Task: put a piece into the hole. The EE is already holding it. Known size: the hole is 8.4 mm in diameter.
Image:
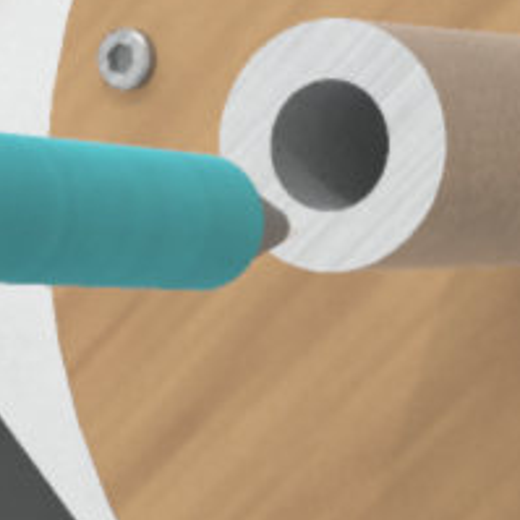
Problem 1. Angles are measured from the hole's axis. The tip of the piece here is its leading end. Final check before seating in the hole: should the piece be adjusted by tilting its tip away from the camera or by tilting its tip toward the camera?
It should be adjusted by tilting its tip 3° toward the camera.

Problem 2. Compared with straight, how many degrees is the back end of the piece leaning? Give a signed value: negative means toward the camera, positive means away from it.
-3°

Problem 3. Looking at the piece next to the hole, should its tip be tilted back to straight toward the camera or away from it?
Its tip should be tilted back toward the camera.

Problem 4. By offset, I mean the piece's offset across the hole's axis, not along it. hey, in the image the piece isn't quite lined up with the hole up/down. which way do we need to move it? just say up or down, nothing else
up

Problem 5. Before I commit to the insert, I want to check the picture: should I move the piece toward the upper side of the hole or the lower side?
Move it toward the upper side in the picture.

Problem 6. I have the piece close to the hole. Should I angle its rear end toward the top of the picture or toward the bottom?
Bottom

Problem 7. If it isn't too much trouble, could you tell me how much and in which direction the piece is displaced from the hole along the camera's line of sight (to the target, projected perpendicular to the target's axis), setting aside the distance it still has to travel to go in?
2.7 mm toward the camera

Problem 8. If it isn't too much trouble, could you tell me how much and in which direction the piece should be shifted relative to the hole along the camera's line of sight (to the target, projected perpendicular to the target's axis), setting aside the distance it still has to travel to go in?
2.7 mm away from the camera

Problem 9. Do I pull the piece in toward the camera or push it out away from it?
Push it out away from the camera, 2.7 mm.
